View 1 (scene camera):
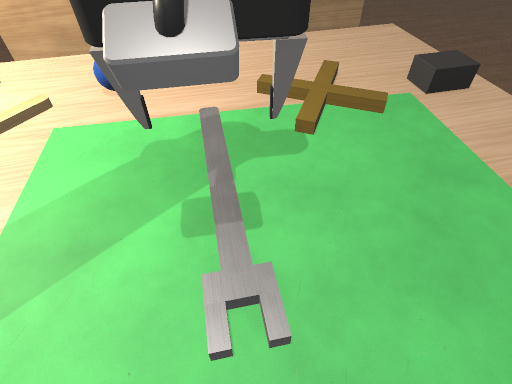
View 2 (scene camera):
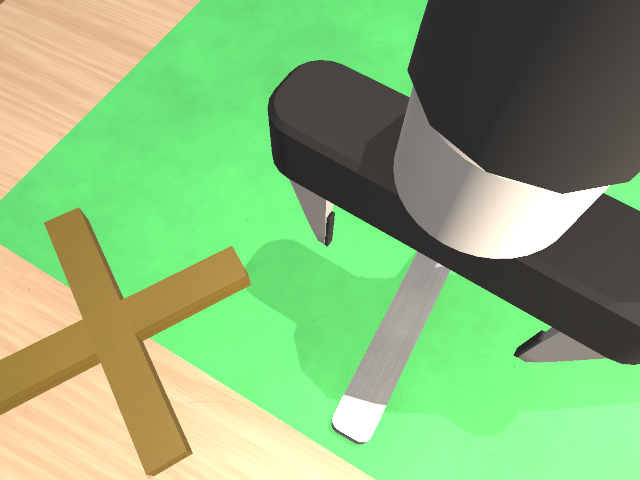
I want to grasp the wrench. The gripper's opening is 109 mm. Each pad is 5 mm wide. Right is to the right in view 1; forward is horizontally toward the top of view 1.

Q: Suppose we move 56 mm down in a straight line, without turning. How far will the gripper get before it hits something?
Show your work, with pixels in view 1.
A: Path of the gripper's tip: (211, 122) to (217, 168)
Height above the table: 40 mm to -16 mm
After 41 mm, a finger hits the table at (160, 163).
Answer: About 41 mm
